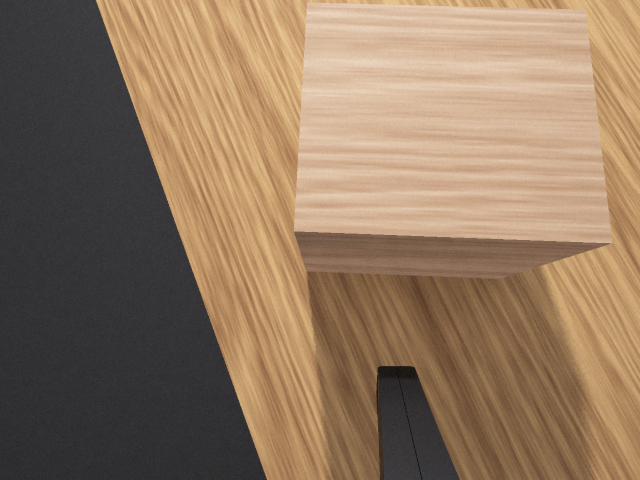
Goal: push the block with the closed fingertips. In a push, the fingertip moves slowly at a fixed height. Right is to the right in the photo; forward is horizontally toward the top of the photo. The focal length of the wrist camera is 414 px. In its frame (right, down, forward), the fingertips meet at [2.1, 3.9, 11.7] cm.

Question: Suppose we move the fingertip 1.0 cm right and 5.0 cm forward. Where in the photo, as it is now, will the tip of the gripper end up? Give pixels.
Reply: [419, 208]

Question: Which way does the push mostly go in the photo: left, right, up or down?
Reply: up

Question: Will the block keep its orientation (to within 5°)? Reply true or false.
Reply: true

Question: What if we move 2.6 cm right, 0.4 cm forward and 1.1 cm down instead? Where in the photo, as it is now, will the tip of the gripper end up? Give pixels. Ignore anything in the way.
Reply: [470, 358]

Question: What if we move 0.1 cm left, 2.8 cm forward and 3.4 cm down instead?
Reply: [375, 290]

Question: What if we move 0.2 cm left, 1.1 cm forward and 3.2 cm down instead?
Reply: [372, 335]
